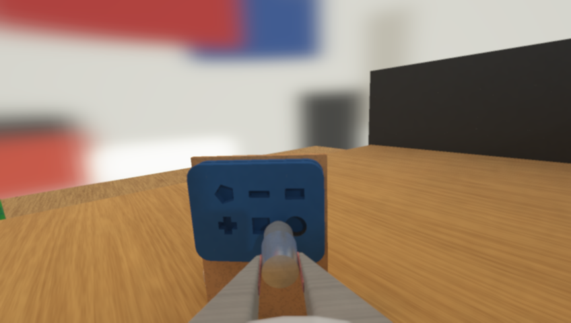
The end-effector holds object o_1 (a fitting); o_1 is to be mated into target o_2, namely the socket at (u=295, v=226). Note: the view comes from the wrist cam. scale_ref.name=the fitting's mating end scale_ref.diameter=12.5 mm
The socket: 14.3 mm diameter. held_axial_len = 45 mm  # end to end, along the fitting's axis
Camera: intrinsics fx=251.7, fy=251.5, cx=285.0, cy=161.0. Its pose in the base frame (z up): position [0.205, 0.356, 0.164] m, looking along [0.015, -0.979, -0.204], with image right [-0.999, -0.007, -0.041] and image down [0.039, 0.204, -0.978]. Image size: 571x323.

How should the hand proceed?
Tilt the fitting's rear end 9° left, pivoting on its leading end. Move the fitting 11.2 mm right and 3.5 mm to the near side. Then push it straight in.

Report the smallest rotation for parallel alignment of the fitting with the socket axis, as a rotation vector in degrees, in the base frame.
[0, 0, -9]

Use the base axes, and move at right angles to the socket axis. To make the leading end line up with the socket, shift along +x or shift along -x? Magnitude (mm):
-x, 11.6 mm

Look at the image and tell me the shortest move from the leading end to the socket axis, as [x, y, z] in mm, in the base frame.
[-11.6, 1.2, 0.8]

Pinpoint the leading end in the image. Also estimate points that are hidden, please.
(278, 229)

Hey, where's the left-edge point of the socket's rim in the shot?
(285, 224)

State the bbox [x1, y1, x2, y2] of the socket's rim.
[285, 216, 306, 236]

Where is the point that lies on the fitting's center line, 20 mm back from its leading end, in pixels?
(278, 245)

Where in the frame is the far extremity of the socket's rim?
(293, 235)

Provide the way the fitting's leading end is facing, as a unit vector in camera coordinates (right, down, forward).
[-0.05, -0.21, 0.98]

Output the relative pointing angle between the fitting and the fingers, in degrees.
0°

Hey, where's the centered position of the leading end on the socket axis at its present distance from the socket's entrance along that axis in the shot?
(295, 228)

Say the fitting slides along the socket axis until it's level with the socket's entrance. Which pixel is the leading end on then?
(278, 227)
